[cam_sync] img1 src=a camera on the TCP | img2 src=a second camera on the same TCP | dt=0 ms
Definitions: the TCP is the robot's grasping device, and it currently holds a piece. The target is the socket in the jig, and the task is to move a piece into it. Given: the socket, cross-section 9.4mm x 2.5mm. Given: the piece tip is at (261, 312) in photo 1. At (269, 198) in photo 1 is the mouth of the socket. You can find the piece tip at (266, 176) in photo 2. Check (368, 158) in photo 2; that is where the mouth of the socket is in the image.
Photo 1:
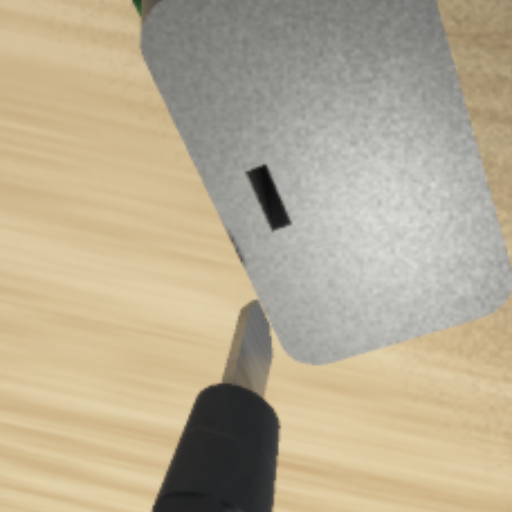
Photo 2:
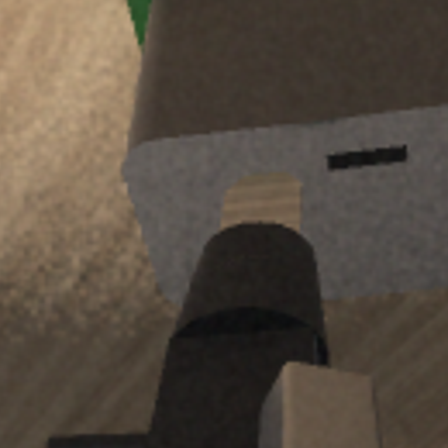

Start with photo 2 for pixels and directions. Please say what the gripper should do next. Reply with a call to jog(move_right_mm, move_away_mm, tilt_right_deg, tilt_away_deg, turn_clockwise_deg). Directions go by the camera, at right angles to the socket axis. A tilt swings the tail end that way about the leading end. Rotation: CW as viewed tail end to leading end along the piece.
jog(11.7, 4.7, 1, 15, -1)
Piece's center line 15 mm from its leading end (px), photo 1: (241, 397)
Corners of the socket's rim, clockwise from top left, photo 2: (327, 155), (406, 146), (408, 161), (329, 171)
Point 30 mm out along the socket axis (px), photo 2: (383, 361)
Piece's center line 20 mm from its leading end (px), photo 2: (256, 274)
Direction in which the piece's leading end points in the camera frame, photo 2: [0.15, -0.35, 0.93]
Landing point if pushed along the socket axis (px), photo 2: (267, 132)
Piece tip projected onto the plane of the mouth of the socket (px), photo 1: (256, 279)
